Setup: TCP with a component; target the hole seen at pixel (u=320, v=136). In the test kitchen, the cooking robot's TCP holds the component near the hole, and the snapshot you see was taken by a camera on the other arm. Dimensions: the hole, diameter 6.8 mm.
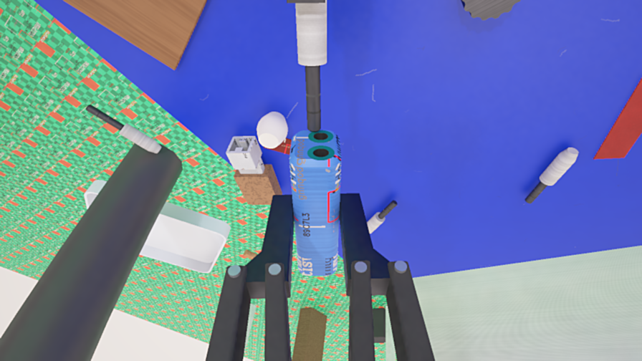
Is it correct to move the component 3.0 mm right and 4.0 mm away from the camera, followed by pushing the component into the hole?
No. That move goes the wrong way. Swing the component's back end 5° towards the camera, pivoting on its tip. Move the component 3.0 mm right and 4.0 mm towards the camera. Then slide it straight in.

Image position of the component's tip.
(314, 130)

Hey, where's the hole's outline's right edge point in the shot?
(328, 136)

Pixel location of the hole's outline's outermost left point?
(313, 136)

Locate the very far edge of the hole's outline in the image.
(320, 132)

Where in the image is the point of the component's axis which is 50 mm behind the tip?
(311, 6)

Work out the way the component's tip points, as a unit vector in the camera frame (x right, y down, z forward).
[0.01, 0.84, 0.55]

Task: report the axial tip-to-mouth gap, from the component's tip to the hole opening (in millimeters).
1.0 mm

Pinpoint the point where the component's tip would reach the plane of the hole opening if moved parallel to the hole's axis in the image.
(314, 132)

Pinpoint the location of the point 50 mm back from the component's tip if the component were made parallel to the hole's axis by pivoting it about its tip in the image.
(311, 8)
